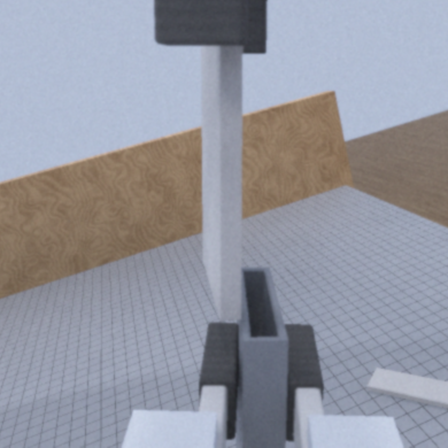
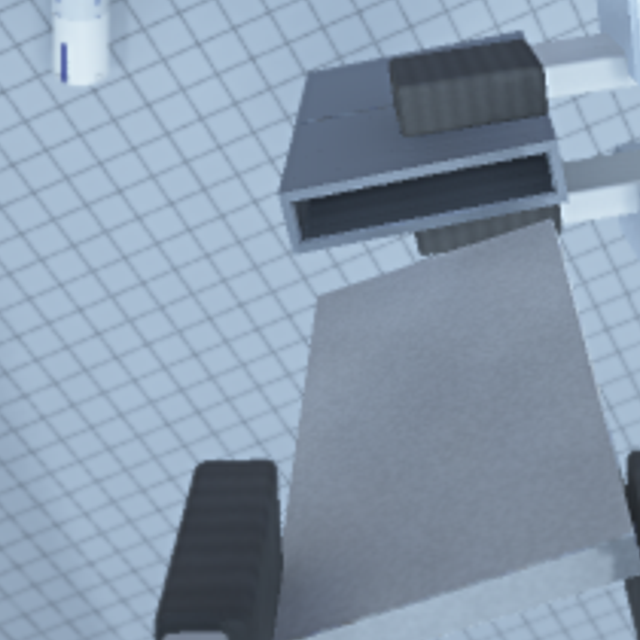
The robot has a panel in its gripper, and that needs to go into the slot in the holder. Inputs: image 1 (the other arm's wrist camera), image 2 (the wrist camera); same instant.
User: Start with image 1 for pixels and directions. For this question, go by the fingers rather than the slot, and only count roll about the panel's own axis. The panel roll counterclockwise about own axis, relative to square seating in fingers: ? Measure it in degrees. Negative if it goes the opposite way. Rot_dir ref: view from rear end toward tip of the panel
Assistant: 18
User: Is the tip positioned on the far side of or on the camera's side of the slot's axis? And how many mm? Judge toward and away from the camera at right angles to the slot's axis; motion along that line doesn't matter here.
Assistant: camera's side, 0.5 mm
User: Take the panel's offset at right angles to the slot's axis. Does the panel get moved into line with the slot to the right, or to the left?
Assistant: right
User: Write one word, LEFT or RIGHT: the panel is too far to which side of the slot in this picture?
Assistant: LEFT
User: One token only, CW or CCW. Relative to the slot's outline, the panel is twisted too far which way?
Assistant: CCW
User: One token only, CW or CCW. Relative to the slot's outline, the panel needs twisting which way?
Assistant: CW
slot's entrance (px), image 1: (258, 298)
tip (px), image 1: (219, 286)
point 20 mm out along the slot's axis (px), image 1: (259, 218)
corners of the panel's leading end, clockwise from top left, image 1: (202, 261), (218, 260), (241, 319), (220, 321)
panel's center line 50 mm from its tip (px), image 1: (218, 75)
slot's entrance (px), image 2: (423, 198)
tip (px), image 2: (438, 270)
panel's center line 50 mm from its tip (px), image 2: (450, 495)
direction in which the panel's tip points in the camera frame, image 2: [-0.01, -0.25, 0.97]
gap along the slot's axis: 3.1 mm
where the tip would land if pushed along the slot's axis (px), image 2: (438, 260)
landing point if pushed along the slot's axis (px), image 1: (219, 298)
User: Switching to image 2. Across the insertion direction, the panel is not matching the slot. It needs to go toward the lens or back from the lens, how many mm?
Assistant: Toward the lens, 9.3 mm.
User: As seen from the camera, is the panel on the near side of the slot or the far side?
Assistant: far
